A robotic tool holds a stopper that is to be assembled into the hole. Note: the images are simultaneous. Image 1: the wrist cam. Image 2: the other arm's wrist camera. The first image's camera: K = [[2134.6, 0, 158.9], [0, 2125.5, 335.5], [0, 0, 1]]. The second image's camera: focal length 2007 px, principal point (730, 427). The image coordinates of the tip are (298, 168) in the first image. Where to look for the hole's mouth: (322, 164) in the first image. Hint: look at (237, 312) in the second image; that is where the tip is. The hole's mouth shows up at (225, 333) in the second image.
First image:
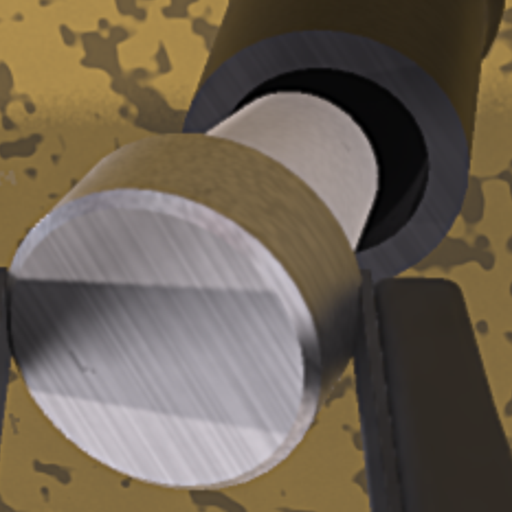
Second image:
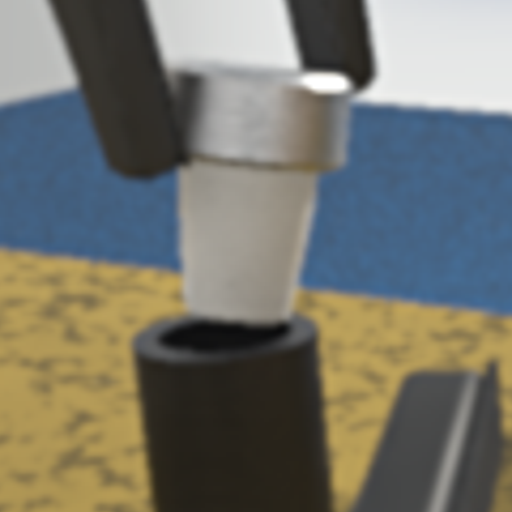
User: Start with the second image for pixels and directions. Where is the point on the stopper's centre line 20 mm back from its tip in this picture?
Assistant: (249, 164)
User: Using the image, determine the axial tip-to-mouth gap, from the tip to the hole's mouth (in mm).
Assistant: 3
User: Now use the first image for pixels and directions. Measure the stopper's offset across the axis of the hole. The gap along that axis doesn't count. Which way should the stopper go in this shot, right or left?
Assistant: It should go right.
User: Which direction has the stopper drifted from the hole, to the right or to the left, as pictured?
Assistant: It has drifted to the left.
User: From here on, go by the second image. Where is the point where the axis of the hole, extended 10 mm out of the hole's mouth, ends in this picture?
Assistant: (217, 261)
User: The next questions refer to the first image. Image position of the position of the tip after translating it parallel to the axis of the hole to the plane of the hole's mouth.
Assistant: (302, 153)
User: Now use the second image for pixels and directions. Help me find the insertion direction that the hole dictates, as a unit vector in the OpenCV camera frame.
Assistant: [0.02, 0.94, 0.33]
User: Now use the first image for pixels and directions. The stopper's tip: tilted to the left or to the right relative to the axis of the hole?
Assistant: right
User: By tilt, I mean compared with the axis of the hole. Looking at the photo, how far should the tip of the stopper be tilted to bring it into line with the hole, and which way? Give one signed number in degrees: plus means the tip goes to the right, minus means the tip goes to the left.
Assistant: -11.9°
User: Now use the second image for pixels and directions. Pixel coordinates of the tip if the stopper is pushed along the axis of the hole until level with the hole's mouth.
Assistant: (239, 331)
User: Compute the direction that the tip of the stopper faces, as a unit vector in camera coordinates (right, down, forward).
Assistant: [-0.13, 0.97, 0.19]
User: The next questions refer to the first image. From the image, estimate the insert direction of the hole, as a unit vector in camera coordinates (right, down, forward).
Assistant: [0.17, -0.52, 0.84]
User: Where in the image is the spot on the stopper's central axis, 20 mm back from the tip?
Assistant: (215, 273)
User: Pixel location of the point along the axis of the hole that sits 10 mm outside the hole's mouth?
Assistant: (309, 219)
